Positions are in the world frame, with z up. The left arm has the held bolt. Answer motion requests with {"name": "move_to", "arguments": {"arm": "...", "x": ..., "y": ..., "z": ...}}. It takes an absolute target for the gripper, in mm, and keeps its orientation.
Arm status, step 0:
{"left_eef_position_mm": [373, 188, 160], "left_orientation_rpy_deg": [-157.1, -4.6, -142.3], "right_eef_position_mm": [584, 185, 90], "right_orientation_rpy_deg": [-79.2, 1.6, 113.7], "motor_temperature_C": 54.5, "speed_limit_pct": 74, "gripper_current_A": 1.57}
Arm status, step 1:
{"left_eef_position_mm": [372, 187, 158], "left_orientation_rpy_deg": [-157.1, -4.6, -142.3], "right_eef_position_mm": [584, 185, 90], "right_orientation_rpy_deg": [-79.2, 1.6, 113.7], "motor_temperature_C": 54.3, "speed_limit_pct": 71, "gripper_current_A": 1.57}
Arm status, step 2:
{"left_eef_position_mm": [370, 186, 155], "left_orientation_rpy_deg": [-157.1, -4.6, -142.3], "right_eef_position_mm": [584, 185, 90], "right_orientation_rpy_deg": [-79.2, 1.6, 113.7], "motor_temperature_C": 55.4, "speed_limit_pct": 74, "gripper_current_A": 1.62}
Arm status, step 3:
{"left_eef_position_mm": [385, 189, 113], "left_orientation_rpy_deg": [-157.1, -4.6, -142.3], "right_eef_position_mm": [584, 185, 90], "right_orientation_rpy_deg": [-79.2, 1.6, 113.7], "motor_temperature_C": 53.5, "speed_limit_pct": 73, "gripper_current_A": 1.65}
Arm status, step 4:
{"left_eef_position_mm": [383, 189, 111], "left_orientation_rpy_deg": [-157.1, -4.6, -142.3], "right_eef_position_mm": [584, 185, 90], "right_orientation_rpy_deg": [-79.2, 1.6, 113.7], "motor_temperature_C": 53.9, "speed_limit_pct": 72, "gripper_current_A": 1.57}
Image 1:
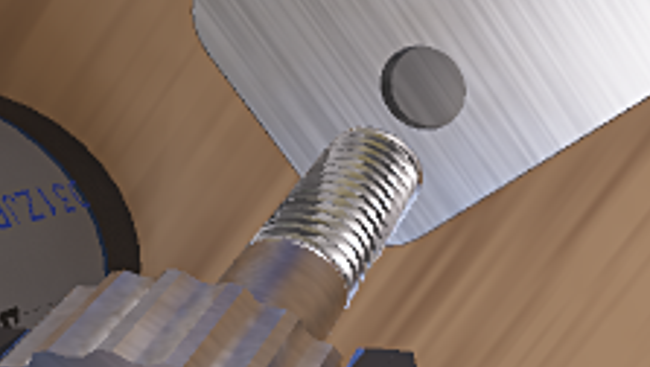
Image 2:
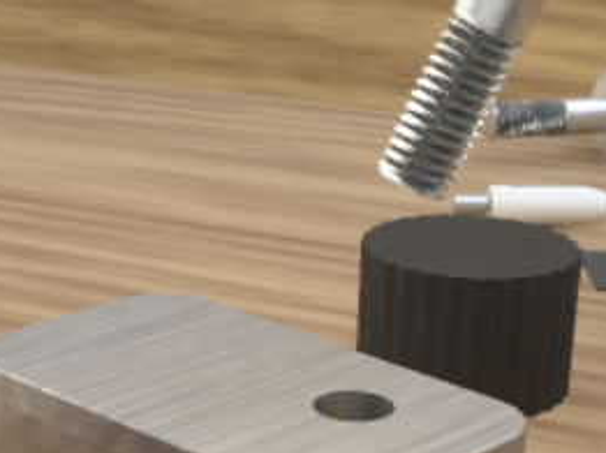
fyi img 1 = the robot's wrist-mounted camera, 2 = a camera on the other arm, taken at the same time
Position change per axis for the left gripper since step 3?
[-2, 0, -2]
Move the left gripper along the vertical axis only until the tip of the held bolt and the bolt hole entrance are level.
{"name": "move_to", "arguments": {"arm": "left", "x": 383, "y": 189, "z": 76}}
